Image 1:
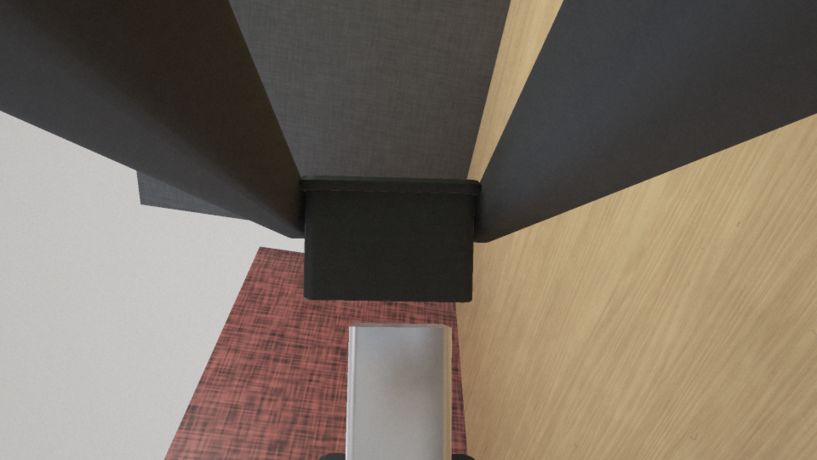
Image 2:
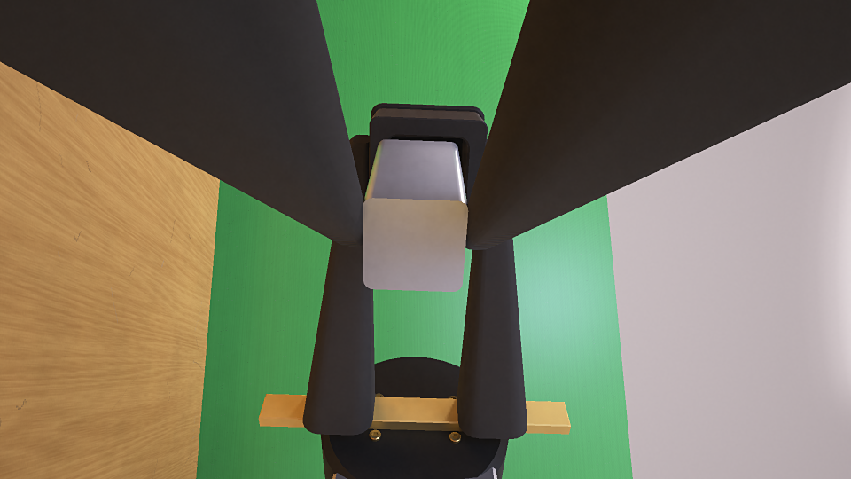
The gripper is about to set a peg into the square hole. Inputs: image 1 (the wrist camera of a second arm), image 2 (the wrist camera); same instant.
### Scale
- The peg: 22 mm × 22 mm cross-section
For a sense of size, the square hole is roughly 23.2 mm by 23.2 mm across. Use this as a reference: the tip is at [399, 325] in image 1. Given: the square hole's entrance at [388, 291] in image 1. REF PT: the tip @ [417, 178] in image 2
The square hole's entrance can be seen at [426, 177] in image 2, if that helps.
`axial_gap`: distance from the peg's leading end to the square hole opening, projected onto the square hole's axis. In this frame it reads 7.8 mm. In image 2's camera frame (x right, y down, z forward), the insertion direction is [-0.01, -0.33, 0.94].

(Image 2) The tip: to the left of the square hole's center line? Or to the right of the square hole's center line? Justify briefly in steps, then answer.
Tip at [417, 178], square hole at [426, 177]
Gap along the axis ≈ 7.8 mm
Pushed straight in, it lands at [417, 172]
Its miss has a component of 9.4 px to the left
Scale that way ≈ 3.4 px/mm
Offset = 9.4 / 3.4 = 2.8 mm
Answer: Left
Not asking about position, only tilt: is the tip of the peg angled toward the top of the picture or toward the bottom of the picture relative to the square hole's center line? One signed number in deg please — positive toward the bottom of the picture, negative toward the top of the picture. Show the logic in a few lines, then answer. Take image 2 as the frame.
Tip at [417, 178]
30 mm back along its center line: [415, 224]
If it were straight, that would be at [416, 208]
The difference has a component of 16.1 px toward the bottom of the picture
At about 4.14 px/mm, that's 16.1 / 4.14 = 3.9 mm
Its tail end leans asin(3.9 / 30) = 7° that way, so its tip points toward the top of the picture
Answer: -7
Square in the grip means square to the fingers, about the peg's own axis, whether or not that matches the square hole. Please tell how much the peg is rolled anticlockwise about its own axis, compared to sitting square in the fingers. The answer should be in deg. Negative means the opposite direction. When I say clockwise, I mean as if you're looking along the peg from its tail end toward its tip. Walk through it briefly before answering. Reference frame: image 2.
Across its tip, its midline runs from [377, 177] to [456, 180]
Square in the fingers, that would run from [377, 177] to [456, 180]
So it's rolled about 0°
Answer: 0
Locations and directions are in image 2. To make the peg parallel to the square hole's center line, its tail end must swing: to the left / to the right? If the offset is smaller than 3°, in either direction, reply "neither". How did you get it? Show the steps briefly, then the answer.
Tip at [417, 178]
30 mm back along its center line: [415, 224]
If it were straight, that would be at [416, 208]
The difference has a component of 1.1 px to the left
At about 4.32 px/mm, that's 1.1 / 4.32 = 0.3 mm
Its tail end leans asin(0.3 / 30) = 1° that way, so its tip points to the right
Answer: neither
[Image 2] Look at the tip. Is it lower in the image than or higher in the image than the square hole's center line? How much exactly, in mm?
1.3 mm higher
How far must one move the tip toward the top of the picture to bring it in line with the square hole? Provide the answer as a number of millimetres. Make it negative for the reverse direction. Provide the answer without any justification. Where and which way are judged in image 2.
-1.3
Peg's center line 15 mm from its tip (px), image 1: [398, 392]
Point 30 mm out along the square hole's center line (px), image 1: [385, 423]
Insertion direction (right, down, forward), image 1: [0.02, -1.00, 0.00]
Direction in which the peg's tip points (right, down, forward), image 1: [0.01, -0.99, 0.13]
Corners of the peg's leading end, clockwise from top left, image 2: [377, 139], [458, 142], [453, 215], [377, 213]
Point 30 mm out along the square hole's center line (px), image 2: [427, 204]
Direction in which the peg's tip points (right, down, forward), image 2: [0.00, -0.45, 0.89]
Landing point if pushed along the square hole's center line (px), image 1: [400, 291]
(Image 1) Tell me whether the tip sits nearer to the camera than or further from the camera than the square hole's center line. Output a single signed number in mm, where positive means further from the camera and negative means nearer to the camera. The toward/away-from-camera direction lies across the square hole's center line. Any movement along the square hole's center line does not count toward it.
1.2
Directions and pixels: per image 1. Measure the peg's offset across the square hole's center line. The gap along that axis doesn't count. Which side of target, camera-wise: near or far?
Far.
